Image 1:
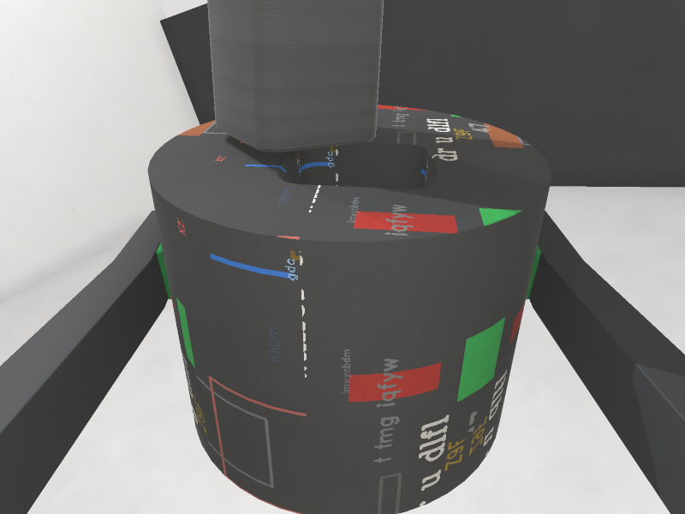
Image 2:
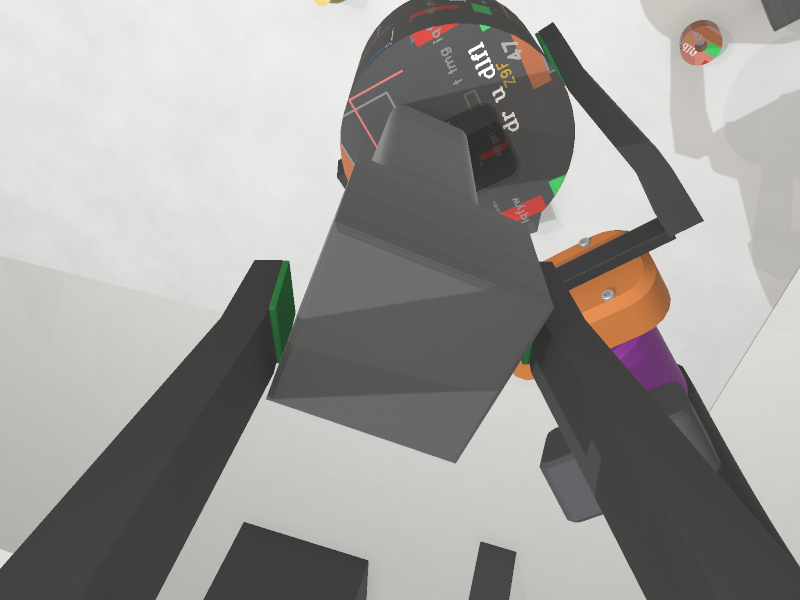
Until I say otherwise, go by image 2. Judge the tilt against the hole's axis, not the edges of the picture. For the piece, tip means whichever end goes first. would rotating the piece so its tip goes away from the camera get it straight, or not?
no
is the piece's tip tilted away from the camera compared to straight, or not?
yes
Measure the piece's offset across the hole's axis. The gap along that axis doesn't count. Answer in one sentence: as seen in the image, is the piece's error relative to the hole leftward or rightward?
Its error is leftward.
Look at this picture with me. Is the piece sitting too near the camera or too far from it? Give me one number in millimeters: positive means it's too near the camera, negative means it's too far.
+3.0 mm
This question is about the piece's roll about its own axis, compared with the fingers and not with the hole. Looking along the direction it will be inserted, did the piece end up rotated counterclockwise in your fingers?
No
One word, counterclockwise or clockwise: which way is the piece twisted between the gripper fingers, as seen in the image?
clockwise
